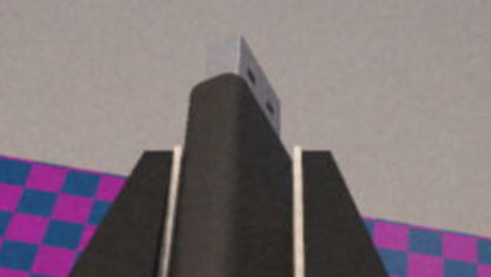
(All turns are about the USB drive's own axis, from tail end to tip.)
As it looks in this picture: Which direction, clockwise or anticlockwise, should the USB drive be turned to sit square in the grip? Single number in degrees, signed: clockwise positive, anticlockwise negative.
25
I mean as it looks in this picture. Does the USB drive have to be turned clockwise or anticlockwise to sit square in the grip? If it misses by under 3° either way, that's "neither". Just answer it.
clockwise
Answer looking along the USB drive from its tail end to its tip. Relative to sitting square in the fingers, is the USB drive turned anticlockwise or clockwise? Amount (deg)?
anticlockwise, 25°
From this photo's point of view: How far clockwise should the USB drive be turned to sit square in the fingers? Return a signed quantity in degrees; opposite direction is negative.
25
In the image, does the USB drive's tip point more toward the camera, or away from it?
away
